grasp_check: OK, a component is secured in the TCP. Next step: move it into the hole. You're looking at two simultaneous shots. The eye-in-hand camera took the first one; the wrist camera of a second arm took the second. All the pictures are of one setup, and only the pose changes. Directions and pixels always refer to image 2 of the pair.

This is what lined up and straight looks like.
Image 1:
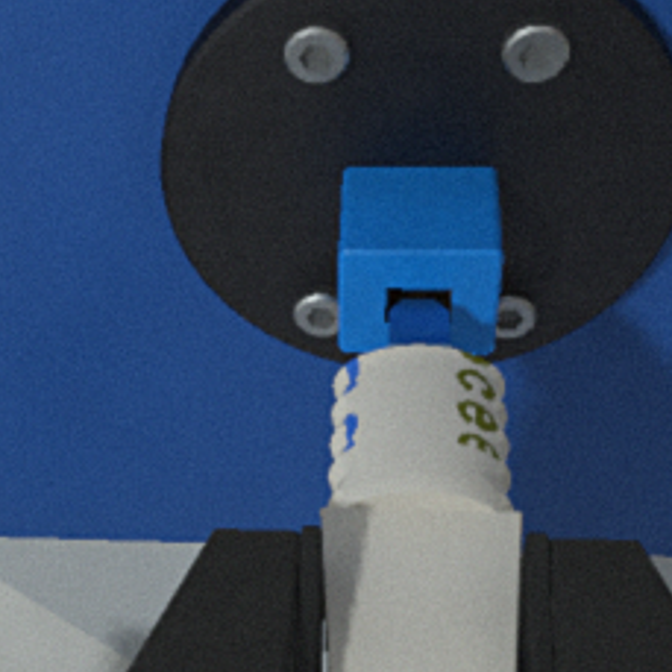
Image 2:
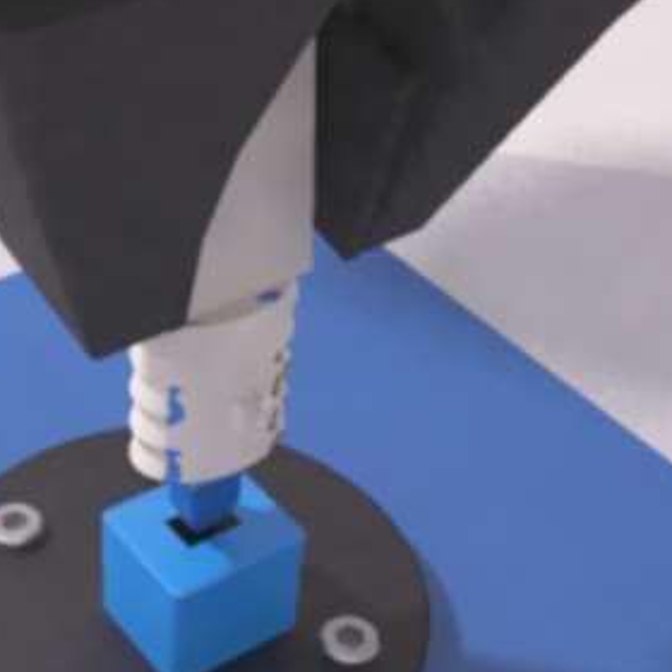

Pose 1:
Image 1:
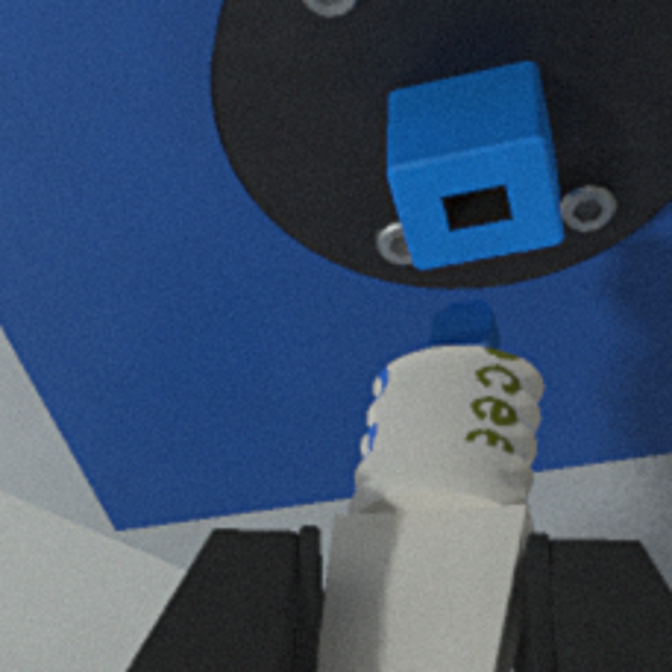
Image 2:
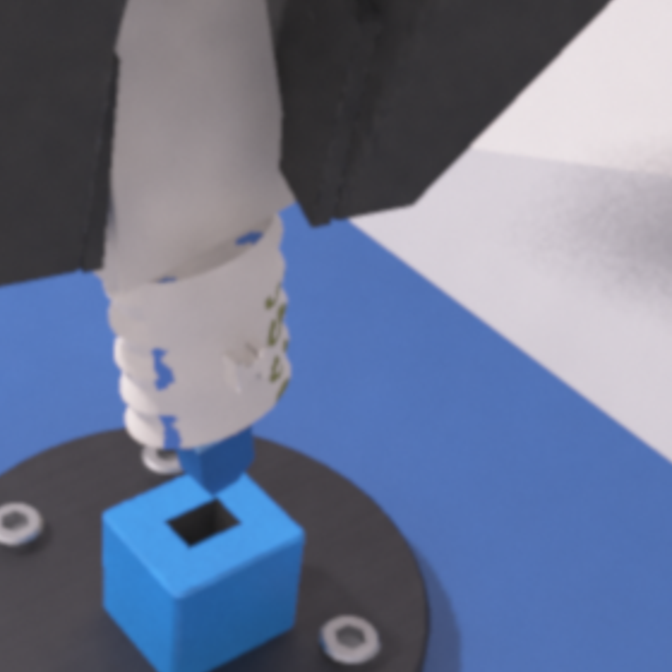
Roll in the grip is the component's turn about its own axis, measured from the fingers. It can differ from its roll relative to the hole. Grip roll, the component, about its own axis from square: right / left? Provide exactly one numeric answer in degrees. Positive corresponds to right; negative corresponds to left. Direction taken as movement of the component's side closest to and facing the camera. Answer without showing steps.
15.9
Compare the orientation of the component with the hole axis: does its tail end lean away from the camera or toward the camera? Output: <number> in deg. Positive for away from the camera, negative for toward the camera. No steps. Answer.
-3.3
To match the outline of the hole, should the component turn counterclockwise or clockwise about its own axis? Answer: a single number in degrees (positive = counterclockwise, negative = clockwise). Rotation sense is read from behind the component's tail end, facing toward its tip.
-1.6
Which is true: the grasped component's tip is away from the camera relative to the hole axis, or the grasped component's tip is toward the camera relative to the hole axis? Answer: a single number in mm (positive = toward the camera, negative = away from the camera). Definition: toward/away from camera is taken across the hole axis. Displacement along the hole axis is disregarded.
5
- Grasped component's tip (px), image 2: (218, 483)
